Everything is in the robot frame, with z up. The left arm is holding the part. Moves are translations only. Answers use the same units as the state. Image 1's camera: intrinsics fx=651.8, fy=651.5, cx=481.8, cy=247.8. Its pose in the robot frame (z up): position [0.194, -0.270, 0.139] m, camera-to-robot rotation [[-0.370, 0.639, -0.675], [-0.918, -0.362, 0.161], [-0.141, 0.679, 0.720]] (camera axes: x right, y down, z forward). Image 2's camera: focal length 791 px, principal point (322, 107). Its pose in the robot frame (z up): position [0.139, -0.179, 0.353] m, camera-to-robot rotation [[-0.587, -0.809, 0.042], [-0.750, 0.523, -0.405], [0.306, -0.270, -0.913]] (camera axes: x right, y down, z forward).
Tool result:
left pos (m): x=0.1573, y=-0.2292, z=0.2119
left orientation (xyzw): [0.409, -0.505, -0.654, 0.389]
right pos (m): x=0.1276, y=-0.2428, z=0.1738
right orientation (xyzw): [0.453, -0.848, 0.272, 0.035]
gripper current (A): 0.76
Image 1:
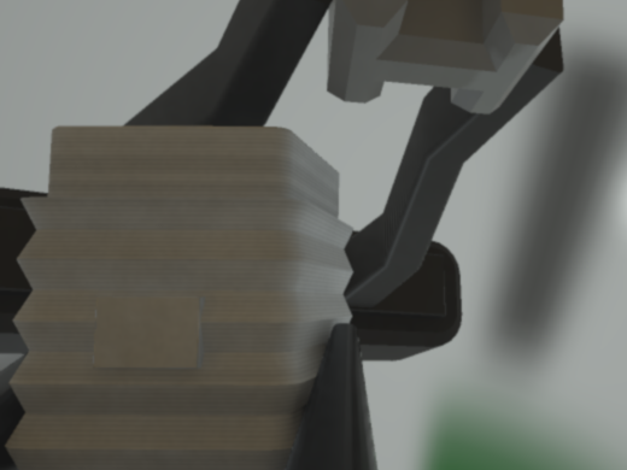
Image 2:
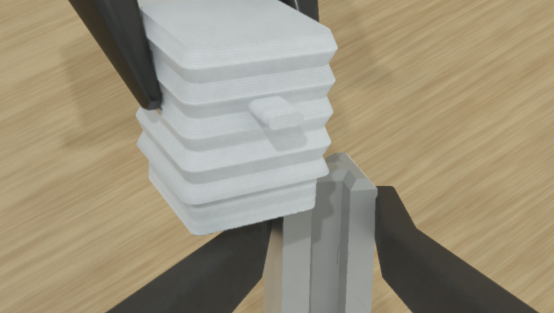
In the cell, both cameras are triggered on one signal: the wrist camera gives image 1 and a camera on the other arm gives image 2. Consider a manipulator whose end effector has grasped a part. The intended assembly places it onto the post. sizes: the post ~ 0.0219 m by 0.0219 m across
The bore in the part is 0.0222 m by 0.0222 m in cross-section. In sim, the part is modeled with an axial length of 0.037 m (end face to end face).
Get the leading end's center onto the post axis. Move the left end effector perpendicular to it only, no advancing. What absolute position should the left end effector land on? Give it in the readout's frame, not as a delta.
x=0.1532, y=-0.2563, z=0.1968
